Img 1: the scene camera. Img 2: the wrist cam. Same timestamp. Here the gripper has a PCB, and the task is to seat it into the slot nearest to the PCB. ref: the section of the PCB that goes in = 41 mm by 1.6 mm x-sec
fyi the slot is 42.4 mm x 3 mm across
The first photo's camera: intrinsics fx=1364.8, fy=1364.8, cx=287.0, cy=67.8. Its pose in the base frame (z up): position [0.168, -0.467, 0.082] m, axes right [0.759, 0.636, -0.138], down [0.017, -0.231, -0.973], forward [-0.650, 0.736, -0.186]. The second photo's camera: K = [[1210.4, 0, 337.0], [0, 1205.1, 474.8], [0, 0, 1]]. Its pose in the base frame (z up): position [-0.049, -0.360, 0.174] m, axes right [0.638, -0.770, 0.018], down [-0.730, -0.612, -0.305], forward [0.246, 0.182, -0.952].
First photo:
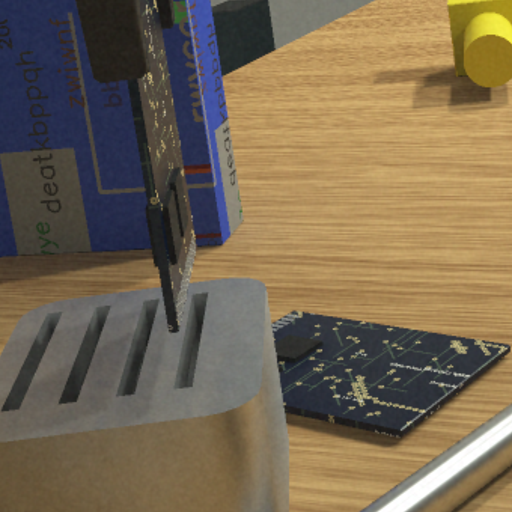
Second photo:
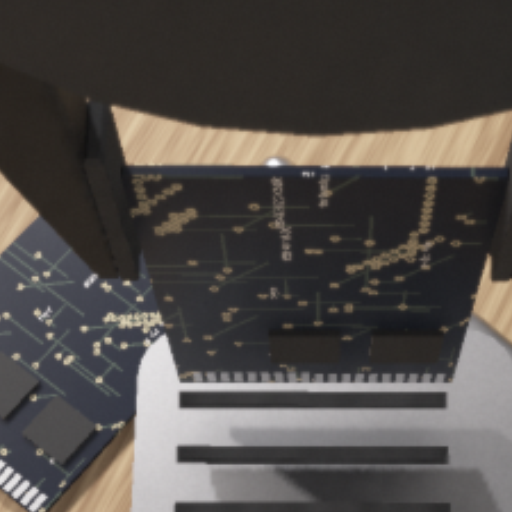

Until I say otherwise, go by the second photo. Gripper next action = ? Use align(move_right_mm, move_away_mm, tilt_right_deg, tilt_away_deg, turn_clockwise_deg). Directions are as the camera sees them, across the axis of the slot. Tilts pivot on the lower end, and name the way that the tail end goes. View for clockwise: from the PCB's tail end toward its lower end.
align(-0.4, 0.0, 0, 0, 0)
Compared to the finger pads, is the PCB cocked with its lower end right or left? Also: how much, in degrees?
0 deg
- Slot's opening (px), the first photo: (192, 336)
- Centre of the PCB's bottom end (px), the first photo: (184, 287)
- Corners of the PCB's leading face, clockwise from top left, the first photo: (188, 250), (196, 249), (179, 332), (169, 333)
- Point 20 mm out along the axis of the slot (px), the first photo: (174, 225)
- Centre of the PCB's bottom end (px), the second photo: (316, 378)
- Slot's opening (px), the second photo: (313, 400)
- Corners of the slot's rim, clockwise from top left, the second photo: (179, 390), (446, 391), (447, 409), (178, 408)
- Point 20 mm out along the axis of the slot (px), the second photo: (312, 349)
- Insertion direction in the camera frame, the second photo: [-0.02, 0.31, 0.95]
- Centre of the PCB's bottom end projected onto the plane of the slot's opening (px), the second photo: (315, 400)
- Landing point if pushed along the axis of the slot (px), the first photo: (192, 337)
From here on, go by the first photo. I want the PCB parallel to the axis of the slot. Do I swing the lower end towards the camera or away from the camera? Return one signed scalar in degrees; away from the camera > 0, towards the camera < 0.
0
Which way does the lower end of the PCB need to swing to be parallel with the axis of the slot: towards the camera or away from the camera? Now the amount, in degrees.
0 deg
